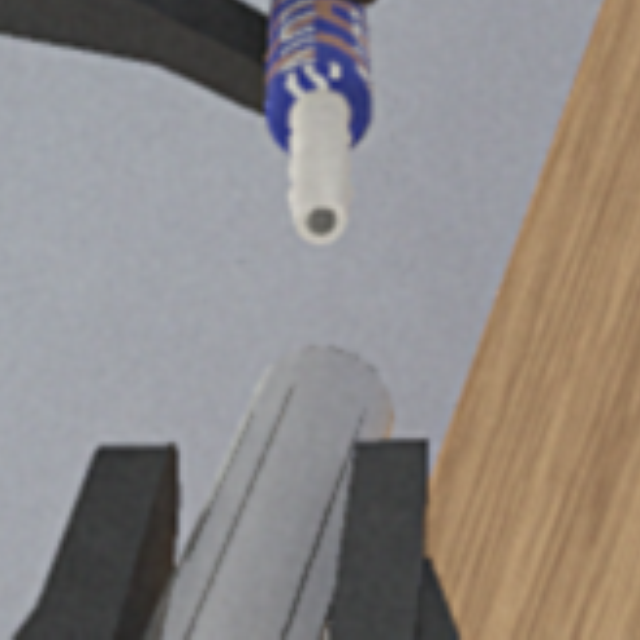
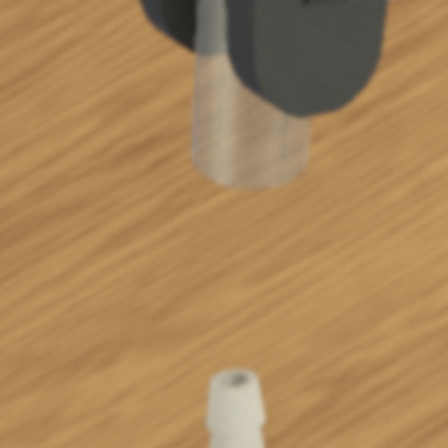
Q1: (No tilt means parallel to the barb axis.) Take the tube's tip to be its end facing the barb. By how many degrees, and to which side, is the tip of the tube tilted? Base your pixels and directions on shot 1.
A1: 14° to the right
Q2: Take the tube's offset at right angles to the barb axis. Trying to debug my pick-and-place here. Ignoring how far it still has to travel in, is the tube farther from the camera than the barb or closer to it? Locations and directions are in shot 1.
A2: Farther
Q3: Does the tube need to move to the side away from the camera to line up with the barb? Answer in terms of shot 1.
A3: No
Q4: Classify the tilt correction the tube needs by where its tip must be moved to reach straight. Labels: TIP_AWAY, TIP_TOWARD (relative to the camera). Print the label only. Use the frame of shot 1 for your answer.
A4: TIP_TOWARD
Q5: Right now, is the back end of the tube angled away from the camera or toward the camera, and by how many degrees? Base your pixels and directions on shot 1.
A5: Toward the camera, 2 degrees
